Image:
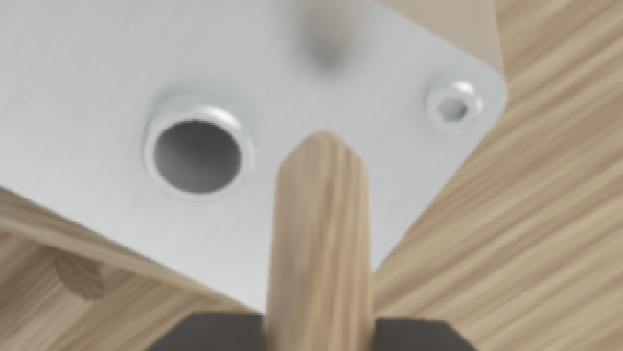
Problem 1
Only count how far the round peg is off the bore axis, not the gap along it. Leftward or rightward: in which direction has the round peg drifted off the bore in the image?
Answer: Rightward

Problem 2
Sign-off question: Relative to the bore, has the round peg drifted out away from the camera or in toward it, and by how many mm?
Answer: In toward the camera, 6.2 mm

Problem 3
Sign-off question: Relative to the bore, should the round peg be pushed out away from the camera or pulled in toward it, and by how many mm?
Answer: Out away from the camera, 6.2 mm
